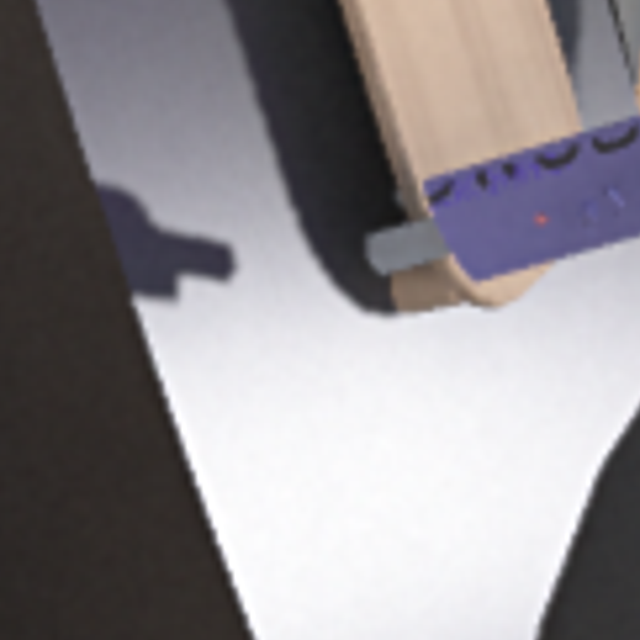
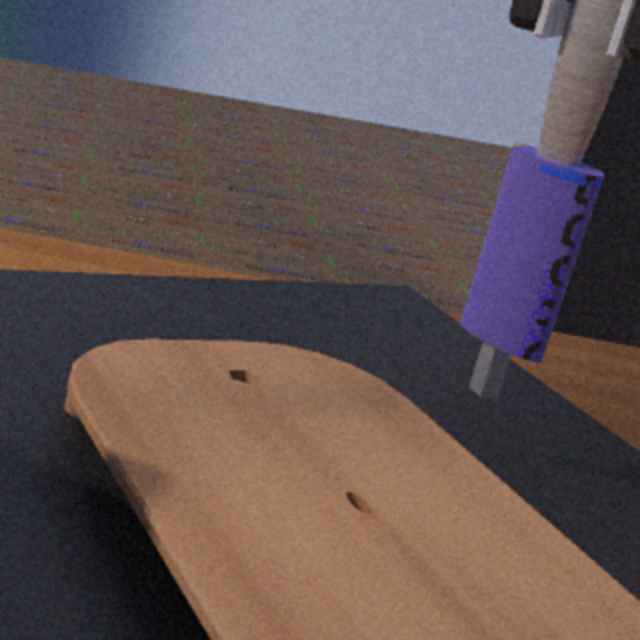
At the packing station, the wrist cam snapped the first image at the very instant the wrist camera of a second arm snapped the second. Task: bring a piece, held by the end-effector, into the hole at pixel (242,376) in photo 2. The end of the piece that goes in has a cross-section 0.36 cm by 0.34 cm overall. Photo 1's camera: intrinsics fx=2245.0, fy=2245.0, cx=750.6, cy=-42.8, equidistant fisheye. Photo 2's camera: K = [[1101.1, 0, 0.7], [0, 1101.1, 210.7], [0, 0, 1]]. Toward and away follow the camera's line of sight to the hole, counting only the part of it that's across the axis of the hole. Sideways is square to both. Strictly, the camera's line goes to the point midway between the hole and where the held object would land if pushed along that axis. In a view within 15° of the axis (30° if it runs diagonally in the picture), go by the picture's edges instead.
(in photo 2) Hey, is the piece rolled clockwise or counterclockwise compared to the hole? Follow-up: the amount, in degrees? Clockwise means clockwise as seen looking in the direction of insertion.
Unclear from this view: probably between 9° counterclockwise and 39° counterclockwise. A closer look or another angle would help.
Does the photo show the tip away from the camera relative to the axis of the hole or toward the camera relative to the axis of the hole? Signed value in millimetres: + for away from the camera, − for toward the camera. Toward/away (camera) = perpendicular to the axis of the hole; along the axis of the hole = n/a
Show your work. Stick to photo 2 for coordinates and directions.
Photo 2: tip at (484, 391), hole at (242, 376)
Photo 1: tip at (375, 253), hole at (512, 187)
Let g be the gap along the axis, d the offset away from photo 2's camera, and s the offset to the right in photo 2
s ≈ 27.6 mm
In photo 2 it looks 6.1 mm out along the axis: 0.91 g + 0.41 d - 0.05 s = 6.1
In photo 1 it looks 3.1 mm across the axis (down is positive): 0.89 d - 0.45 s = 3.1
Solving: g = 0.4 mm, d = 17.4 mm
Answer: 17.4
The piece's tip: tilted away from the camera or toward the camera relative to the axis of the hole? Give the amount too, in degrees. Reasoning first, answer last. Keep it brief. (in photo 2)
If it were straight, the piece would be seen about 68° from end-on
It's seen about 63° from end-on
Its rear end leans 68 - 63 = 5° toward the camera, so its tip points away from the camera
Answer: Away, 5°
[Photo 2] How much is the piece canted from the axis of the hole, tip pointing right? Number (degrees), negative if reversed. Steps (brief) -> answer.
Tip at (484, 391)
30 mm back along its center line: (553, 171)
If it were straight, that would be at (558, 167)
The difference has a component of 5.9 px left
At about 9.42 px/mm, that's 5.9 / 9.42 = 0.6 mm
Its rear end leans asin(0.6 / 30) = 1° that way, so its tip points right
Answer: 1
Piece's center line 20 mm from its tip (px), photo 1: (587, 192)
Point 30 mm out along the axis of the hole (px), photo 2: (301, 140)
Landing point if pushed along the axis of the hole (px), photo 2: (483, 393)
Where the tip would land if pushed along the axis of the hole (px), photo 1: (372, 254)
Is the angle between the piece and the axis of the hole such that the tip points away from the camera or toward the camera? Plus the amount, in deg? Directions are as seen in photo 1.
Toward, 3°
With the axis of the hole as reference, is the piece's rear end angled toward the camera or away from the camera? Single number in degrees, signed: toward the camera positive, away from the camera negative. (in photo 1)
-3
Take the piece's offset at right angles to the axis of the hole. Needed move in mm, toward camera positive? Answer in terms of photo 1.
-32.4 mm
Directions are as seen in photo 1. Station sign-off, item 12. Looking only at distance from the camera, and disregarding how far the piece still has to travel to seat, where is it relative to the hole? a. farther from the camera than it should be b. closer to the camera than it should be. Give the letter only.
b
